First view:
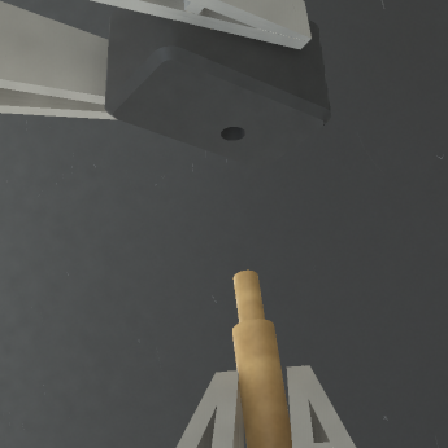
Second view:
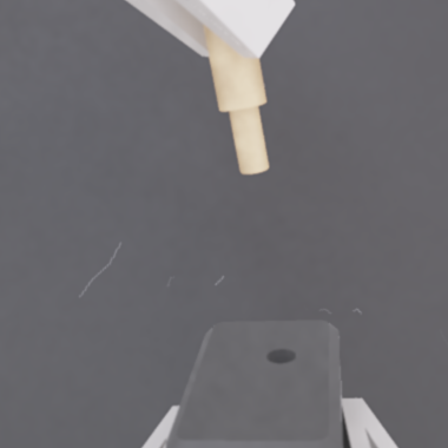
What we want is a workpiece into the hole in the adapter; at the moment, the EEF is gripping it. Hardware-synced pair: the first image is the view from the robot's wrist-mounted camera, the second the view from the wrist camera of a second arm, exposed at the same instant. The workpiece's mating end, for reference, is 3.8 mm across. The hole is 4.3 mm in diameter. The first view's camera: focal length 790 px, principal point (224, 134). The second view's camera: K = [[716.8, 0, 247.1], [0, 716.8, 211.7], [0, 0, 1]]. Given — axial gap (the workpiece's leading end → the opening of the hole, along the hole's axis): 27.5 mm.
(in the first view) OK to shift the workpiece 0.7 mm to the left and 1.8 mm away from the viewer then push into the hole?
Not yet. Tilt the workpiece's back end 4° to the left and 5° away from the viewer, pivoting on its tip. Then make that move, and guide it straight in.
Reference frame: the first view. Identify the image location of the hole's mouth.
(233, 133)
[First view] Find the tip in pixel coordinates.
(245, 276)
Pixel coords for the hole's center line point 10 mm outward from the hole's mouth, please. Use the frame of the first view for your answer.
(235, 183)
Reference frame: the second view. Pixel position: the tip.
(254, 170)
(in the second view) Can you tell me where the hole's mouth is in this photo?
(281, 356)
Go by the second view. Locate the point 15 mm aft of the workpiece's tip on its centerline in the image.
(233, 55)
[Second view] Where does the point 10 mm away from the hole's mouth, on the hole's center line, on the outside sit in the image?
(277, 291)
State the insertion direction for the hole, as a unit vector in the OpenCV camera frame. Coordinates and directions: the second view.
[0.07, 0.96, 0.28]
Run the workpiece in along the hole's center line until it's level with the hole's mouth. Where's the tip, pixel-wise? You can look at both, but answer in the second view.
(268, 358)
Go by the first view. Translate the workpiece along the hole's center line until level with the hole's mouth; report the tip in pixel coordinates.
(236, 127)
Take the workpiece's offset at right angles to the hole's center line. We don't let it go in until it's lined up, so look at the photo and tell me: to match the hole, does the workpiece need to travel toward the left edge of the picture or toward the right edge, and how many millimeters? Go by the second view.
Toward the right edge, 1.9 mm
